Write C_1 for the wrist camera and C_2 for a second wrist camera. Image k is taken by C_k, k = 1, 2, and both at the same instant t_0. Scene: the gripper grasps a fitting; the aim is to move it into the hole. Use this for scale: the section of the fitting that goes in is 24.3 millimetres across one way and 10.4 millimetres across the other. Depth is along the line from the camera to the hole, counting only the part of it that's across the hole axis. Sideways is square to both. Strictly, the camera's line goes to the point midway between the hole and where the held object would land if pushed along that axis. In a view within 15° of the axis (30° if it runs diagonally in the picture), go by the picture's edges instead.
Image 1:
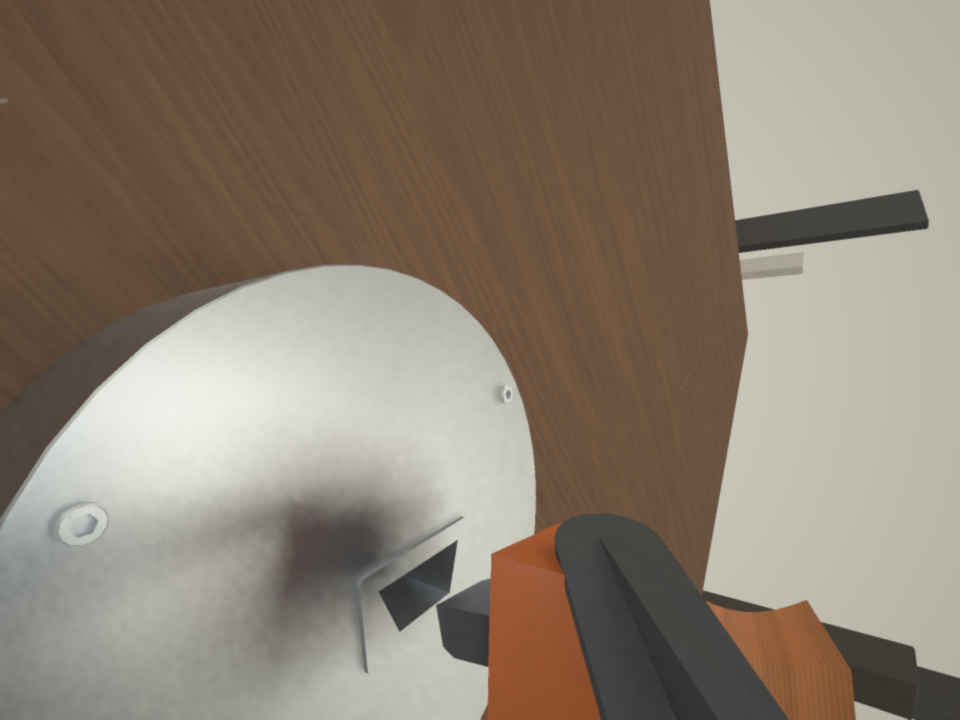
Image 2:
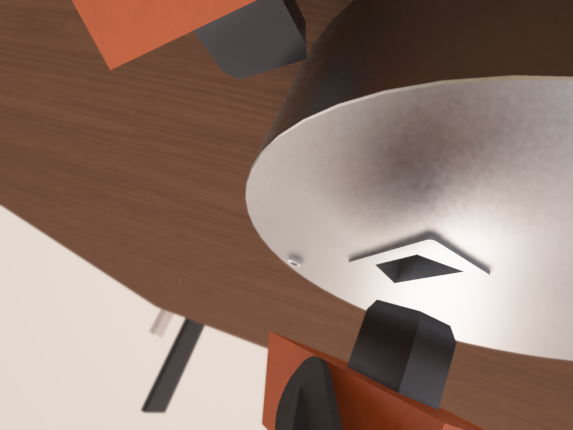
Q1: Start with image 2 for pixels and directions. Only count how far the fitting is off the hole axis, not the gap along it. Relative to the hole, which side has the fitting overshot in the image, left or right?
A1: Right

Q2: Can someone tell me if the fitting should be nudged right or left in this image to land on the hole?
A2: It should be nudged left.

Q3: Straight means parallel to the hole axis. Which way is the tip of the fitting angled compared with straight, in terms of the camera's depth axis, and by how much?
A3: Toward the camera, 9°

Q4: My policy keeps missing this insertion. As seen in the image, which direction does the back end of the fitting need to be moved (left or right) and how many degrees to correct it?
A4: Right, 6 degrees

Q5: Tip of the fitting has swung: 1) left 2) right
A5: 2

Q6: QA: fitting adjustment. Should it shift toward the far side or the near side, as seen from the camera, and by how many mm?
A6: Far side, 2.4 mm

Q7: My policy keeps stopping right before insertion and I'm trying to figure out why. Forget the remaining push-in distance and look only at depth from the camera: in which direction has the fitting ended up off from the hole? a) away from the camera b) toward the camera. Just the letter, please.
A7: b
